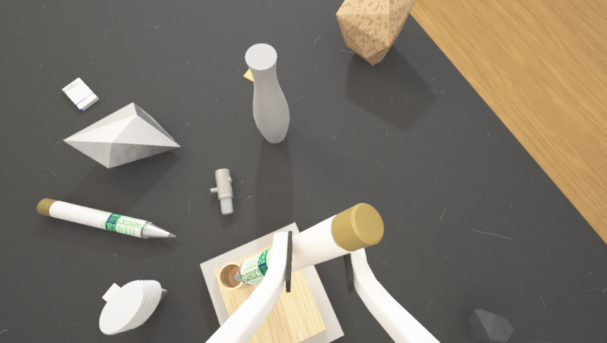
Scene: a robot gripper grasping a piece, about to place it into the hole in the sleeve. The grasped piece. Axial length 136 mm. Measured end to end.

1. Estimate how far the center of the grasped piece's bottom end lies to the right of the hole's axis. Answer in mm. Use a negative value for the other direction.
4.4
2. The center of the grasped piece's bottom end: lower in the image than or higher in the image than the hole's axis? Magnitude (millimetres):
Lower, 2.2 mm
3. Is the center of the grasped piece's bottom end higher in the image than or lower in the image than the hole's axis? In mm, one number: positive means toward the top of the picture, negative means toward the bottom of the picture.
-2.2
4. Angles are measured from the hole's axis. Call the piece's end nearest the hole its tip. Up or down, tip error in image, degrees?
Down 8°
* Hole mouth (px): [231, 275]
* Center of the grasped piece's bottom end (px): [234, 279]
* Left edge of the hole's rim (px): [220, 275]
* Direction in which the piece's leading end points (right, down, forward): [-0.53, 0.40, 0.75]
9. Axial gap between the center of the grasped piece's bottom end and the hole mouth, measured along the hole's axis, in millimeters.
Unclear when looking along the axis: about 0 to 20 mm. A side view would help.
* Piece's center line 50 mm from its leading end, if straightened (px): [215, 278]
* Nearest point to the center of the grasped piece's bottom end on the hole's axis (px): [227, 275]
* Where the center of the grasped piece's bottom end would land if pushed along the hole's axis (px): [237, 279]
